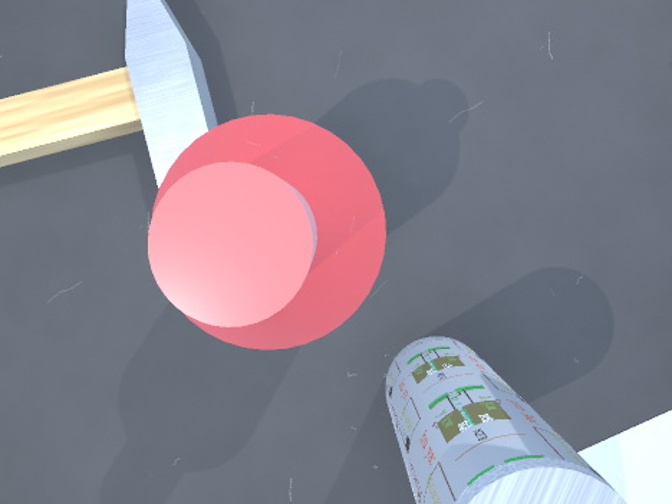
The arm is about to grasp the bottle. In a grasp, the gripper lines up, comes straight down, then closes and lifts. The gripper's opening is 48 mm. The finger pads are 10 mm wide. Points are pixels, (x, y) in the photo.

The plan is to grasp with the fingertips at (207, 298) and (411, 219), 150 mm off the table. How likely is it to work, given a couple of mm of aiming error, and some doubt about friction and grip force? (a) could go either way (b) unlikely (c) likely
a
